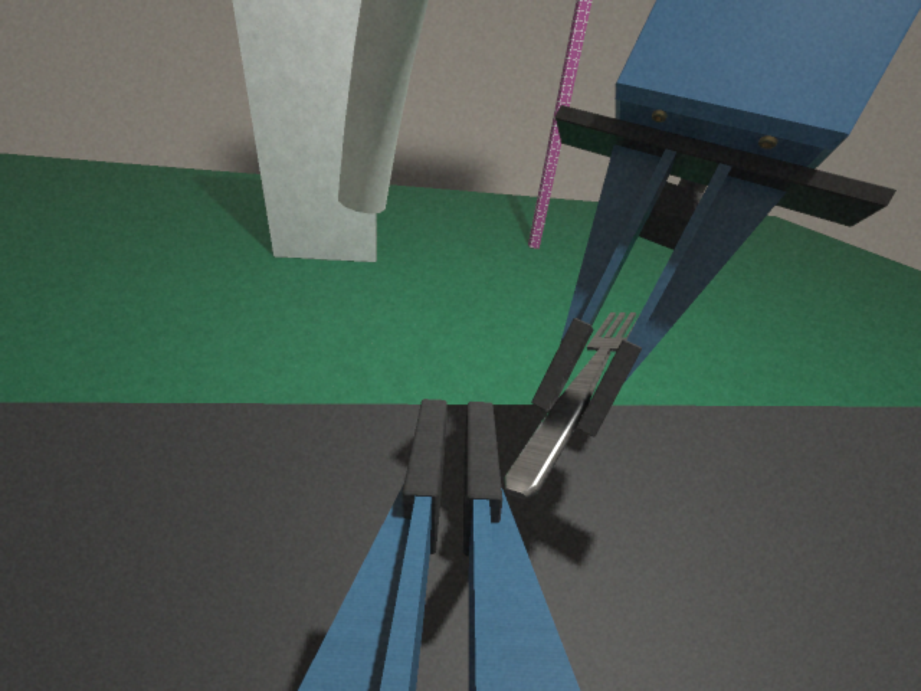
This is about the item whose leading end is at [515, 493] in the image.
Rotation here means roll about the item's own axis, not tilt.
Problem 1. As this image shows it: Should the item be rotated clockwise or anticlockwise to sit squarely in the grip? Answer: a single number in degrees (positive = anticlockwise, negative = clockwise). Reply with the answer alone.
-29
